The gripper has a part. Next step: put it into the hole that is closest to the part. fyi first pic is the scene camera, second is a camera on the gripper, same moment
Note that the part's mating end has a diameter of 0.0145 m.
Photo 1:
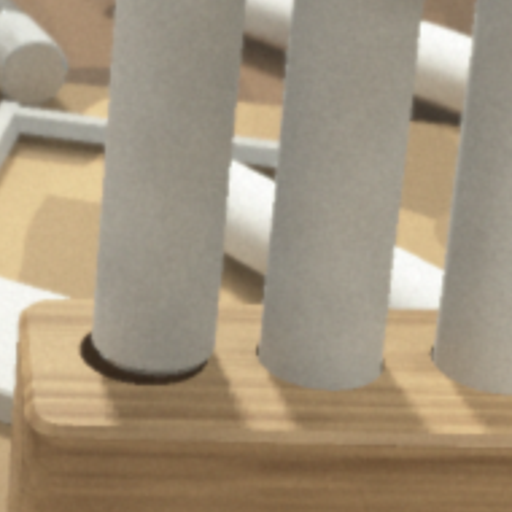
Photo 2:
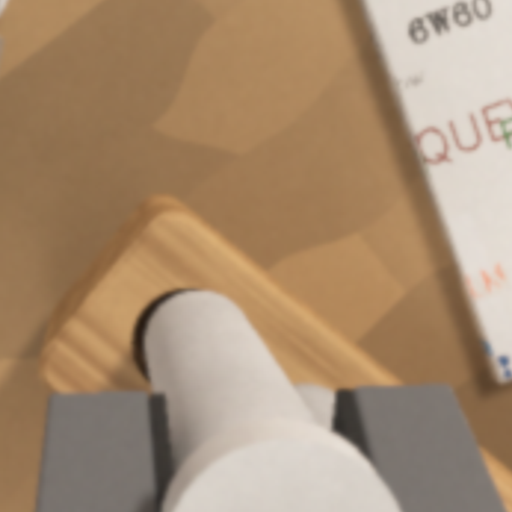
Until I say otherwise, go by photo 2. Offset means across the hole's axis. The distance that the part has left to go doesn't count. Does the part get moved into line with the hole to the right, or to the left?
left

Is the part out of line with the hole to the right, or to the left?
right

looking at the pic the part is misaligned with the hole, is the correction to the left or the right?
to the left
